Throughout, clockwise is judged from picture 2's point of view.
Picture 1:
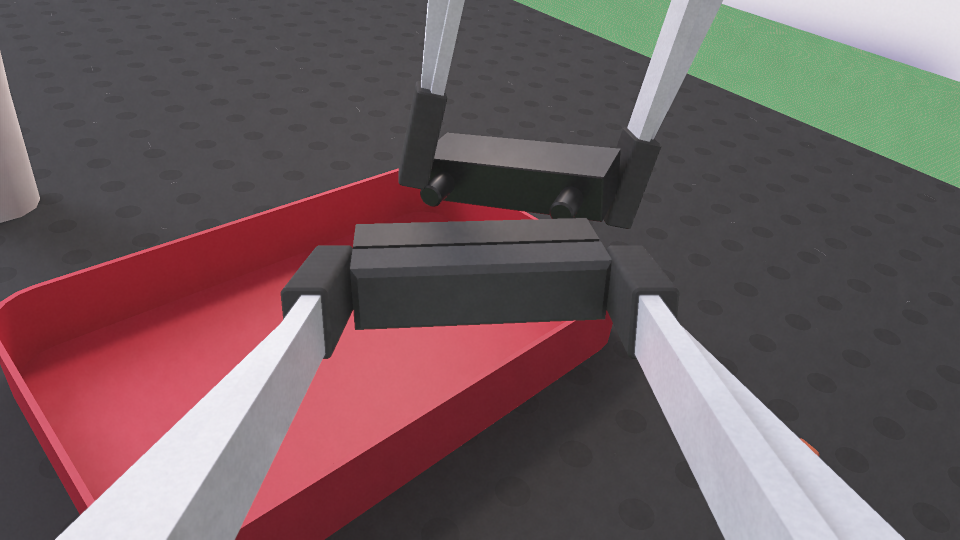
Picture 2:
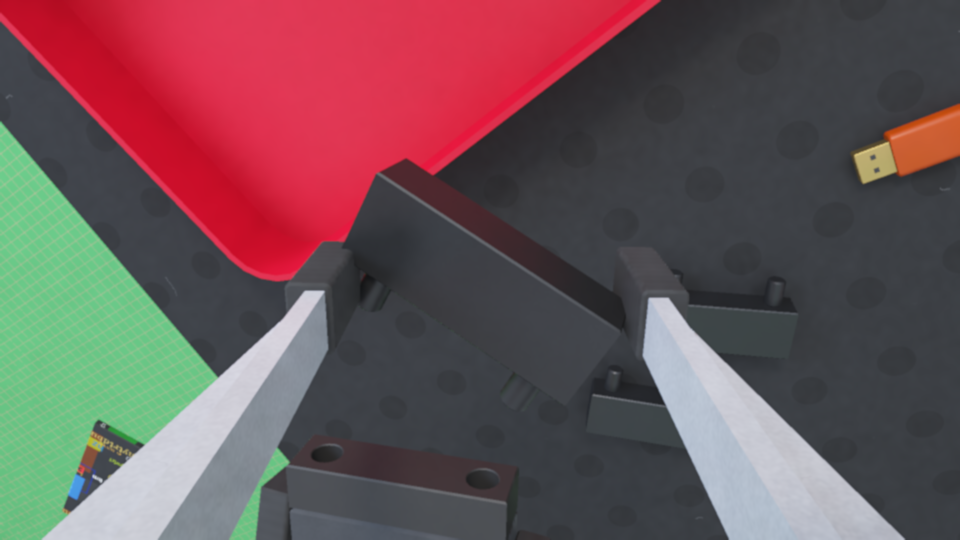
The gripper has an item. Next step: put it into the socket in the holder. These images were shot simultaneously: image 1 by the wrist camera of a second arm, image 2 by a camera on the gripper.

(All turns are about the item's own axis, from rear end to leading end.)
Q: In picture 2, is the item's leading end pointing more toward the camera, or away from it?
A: Away

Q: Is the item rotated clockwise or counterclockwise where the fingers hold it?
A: Clockwise
